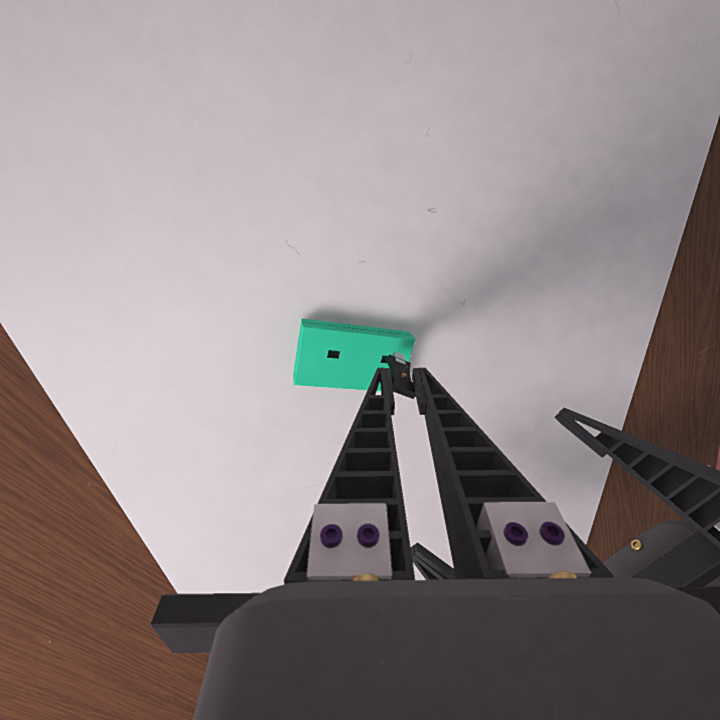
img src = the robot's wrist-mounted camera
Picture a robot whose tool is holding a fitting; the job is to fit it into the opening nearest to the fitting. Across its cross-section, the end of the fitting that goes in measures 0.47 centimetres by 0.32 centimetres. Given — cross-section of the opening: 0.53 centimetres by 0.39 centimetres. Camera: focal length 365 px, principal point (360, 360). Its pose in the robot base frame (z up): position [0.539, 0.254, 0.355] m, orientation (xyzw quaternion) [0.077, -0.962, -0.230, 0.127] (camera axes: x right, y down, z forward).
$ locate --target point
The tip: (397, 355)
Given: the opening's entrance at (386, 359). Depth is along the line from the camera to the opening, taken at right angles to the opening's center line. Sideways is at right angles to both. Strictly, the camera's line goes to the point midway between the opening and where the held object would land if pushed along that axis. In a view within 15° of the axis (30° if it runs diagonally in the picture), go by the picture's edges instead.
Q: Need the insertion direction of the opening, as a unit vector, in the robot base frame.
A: [0.00, 0.00, -1.00]
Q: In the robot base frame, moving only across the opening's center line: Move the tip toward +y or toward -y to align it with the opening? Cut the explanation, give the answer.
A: +y
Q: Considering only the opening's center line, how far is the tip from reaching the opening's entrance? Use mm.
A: 4.3 mm
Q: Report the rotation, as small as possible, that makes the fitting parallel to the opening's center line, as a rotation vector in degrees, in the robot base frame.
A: [9, -10, 0]
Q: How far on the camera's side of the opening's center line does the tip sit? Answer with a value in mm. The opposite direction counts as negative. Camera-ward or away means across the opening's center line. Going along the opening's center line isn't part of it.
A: 1.8
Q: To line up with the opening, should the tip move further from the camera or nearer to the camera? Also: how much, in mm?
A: Further, 1.8 mm
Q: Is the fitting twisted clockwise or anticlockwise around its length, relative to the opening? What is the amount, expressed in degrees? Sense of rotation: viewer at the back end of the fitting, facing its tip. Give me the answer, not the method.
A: Clockwise, 13 degrees
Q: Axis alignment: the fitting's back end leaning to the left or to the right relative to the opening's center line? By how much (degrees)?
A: Left, 13 degrees
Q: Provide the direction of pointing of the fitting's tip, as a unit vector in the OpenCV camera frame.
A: [-0.01, -0.57, 0.82]
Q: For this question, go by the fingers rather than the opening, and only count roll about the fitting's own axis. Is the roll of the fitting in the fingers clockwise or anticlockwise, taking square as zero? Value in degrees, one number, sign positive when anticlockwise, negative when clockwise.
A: -25
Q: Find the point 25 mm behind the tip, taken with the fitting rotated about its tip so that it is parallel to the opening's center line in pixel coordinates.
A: (416, 384)
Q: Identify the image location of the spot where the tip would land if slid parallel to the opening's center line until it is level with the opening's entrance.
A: (394, 351)
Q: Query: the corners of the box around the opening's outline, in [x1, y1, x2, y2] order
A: [380, 355, 393, 363]
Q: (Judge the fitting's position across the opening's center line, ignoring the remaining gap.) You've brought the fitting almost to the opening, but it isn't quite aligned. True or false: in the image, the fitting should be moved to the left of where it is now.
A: True
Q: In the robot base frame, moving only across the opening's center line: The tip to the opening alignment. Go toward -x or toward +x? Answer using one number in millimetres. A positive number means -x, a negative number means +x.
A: -2.5
